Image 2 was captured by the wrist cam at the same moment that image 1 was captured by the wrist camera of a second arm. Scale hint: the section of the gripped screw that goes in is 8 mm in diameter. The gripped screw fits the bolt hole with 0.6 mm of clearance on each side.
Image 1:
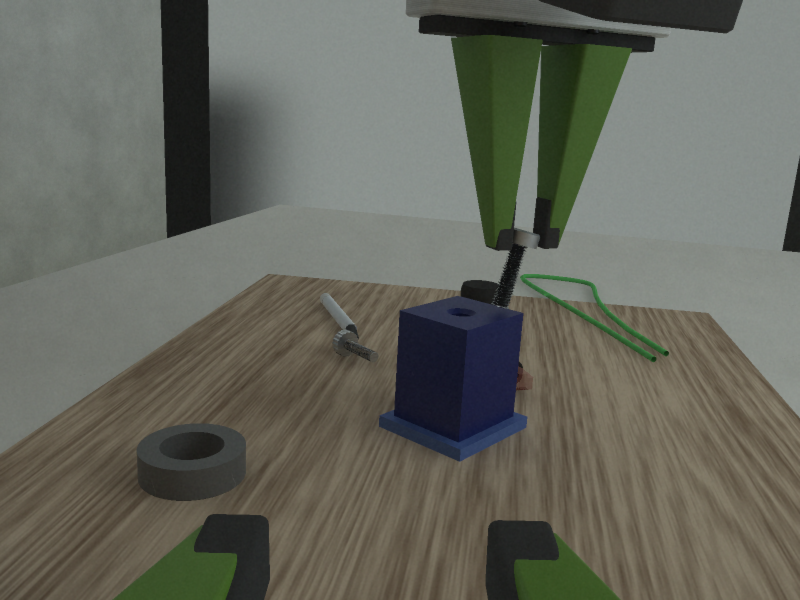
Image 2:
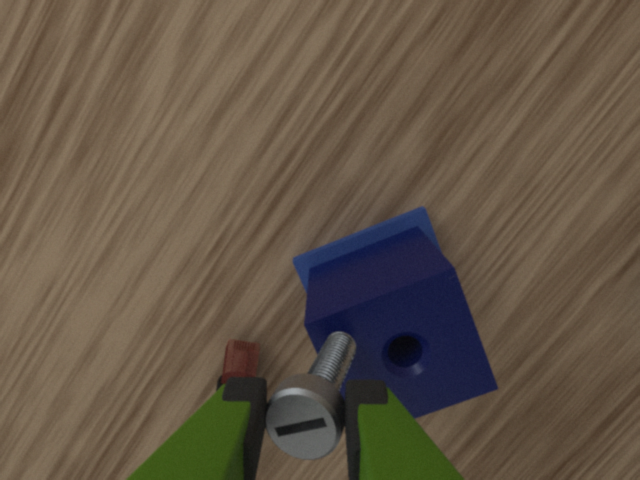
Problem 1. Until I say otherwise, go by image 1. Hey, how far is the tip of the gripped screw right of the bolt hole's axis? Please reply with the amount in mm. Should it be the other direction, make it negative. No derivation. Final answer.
16.2

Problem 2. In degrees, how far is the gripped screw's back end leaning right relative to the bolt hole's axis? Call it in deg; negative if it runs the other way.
12

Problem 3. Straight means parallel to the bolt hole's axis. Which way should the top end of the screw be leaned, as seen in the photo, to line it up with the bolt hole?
Left

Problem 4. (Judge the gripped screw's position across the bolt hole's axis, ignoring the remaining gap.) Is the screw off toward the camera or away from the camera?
away from the camera

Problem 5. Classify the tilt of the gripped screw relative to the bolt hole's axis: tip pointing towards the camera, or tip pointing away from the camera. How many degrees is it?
9° towards

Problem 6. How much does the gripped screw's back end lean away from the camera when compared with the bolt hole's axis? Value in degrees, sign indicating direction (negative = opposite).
9
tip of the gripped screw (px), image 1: [499, 306]
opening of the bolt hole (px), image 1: [461, 312]
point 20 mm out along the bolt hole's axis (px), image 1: [464, 266]
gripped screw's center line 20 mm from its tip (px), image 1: [513, 262]
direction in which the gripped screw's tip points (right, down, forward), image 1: [-0.28, 0.95, 0.13]
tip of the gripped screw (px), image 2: [341, 345]
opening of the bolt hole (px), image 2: [406, 354]
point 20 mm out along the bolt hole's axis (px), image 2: [421, 398]
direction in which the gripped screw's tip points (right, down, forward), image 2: [0.26, -0.24, 0.93]
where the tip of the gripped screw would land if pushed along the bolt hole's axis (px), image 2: [341, 341]
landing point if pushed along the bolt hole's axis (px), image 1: [499, 311]

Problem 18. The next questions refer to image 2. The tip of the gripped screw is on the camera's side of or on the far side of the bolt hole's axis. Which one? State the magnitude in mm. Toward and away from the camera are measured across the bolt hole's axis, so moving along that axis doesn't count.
7.4 mm to the camera's side

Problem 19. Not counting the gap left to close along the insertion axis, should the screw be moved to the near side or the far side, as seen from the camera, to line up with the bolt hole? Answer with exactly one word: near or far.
far
